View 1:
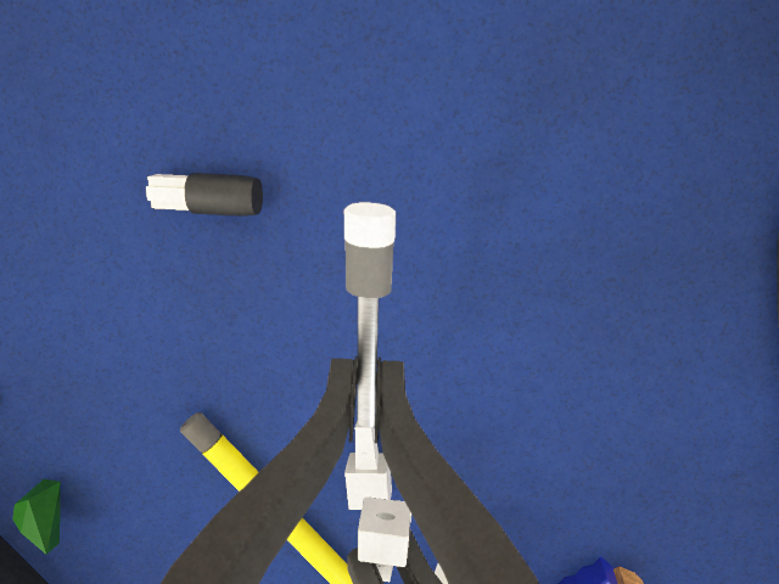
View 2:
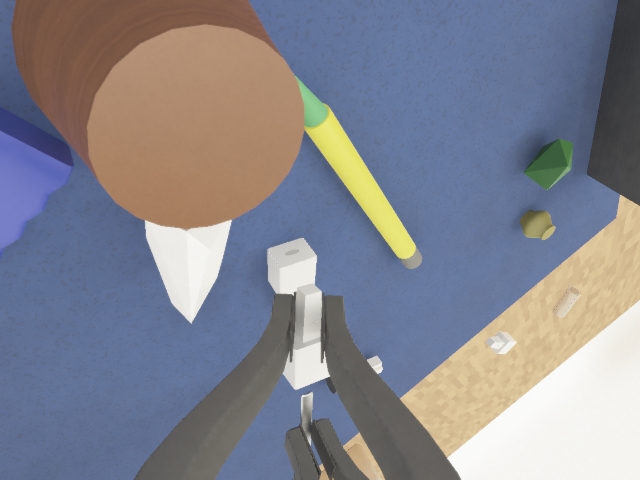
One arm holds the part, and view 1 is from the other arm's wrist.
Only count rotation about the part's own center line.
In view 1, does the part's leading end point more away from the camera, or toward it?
toward

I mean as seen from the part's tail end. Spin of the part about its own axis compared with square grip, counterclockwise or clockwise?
counterclockwise

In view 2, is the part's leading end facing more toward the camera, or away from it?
away

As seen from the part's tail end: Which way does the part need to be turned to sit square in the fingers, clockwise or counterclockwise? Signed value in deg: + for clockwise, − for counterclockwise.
+31
